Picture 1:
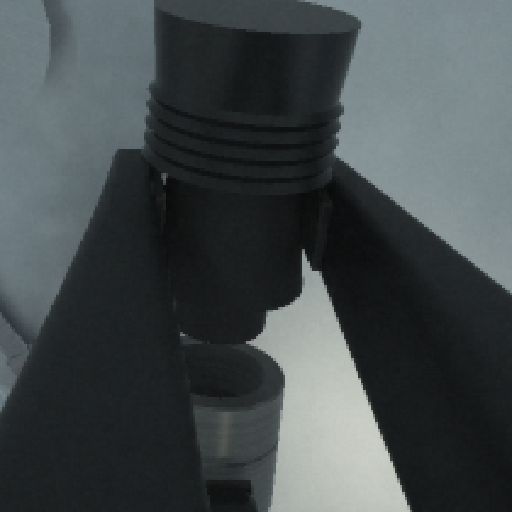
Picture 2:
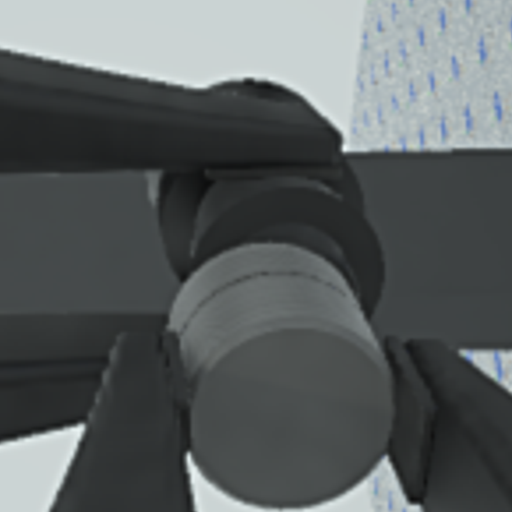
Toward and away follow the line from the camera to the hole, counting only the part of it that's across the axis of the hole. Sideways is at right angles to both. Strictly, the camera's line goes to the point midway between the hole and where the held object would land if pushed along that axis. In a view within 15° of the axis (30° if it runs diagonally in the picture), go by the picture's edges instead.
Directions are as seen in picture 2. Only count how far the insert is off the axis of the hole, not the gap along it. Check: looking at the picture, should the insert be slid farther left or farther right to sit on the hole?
Farther left

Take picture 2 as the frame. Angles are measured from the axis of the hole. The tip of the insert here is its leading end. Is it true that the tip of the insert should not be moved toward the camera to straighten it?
No
